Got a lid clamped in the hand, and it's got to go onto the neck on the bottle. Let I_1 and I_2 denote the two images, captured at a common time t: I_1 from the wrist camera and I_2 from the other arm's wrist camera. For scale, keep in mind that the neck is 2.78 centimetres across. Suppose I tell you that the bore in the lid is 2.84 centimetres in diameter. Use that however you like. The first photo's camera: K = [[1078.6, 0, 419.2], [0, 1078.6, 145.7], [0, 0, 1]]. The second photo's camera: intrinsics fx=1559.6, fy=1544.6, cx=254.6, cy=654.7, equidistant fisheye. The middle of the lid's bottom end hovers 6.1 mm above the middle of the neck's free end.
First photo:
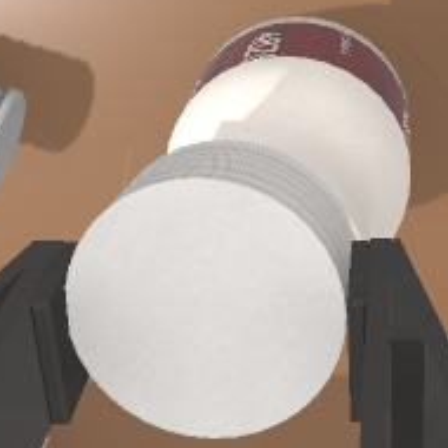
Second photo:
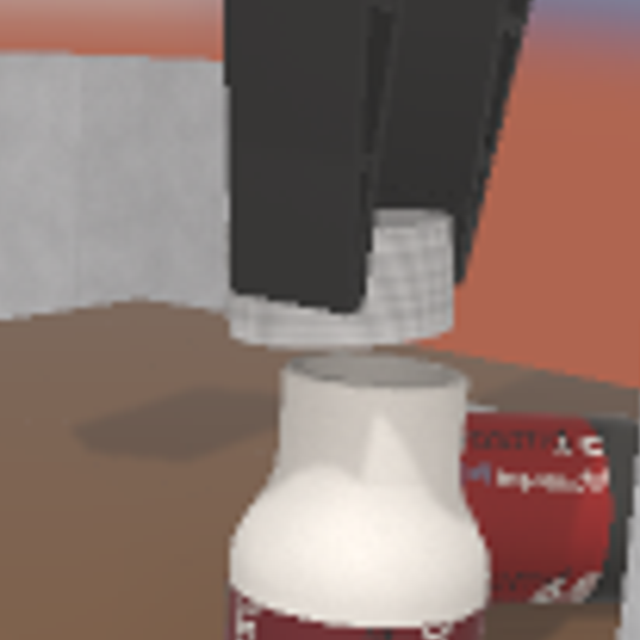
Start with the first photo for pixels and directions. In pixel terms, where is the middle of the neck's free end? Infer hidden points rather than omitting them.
[266, 268]
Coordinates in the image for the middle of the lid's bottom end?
[233, 260]
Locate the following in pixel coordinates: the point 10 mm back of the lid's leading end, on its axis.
[216, 290]
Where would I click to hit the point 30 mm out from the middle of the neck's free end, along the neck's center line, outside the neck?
[236, 396]
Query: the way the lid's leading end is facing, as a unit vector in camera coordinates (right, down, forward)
[0.04, -0.28, 0.96]
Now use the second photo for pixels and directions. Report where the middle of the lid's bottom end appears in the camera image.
[341, 328]
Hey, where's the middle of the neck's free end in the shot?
[376, 369]
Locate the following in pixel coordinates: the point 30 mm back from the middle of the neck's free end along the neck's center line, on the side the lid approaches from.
[392, 172]
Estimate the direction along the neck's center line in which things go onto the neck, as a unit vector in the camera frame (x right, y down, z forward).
[-0.06, 0.93, 0.37]
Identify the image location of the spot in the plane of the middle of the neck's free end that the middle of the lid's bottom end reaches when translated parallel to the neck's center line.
[338, 367]
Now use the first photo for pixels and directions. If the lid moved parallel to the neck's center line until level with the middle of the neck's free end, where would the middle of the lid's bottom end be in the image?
[239, 239]
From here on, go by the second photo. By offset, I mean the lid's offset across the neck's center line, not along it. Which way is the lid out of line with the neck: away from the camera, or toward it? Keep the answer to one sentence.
It is out of line toward the camera.
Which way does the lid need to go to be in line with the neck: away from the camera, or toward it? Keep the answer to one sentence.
It needs to go away from the camera.
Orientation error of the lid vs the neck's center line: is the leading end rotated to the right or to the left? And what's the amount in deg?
6.6 degrees right
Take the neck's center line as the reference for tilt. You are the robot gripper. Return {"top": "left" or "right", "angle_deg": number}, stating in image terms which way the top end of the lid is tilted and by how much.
{"top": "left", "angle_deg": 6.6}
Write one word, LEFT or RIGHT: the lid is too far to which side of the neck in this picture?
LEFT
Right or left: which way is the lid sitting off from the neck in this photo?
left
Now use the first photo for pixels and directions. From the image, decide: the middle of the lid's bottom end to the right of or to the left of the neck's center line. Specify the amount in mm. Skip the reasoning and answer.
4.7 mm left
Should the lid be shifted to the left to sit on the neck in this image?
No
